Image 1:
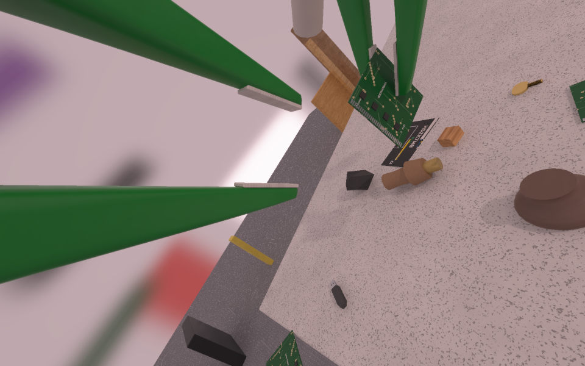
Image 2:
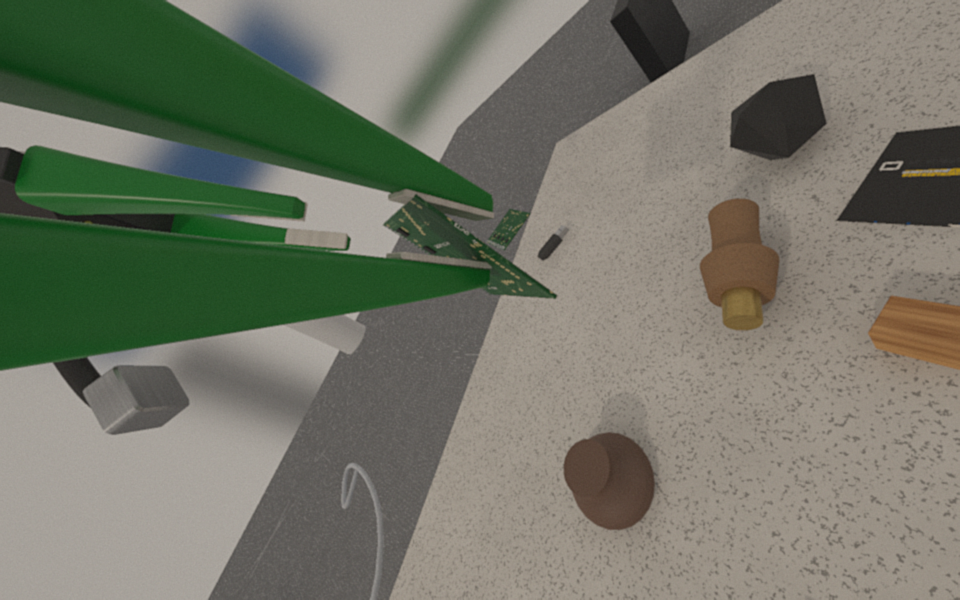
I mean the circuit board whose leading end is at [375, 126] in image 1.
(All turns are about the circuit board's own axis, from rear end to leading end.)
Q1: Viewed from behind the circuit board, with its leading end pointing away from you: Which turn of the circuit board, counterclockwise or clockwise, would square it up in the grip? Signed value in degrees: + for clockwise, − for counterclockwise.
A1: -27.9
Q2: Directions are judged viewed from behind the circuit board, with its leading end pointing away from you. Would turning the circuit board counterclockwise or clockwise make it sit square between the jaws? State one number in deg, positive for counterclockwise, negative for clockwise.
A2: 27.9
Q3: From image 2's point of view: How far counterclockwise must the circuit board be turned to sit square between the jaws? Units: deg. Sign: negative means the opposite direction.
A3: 27.9
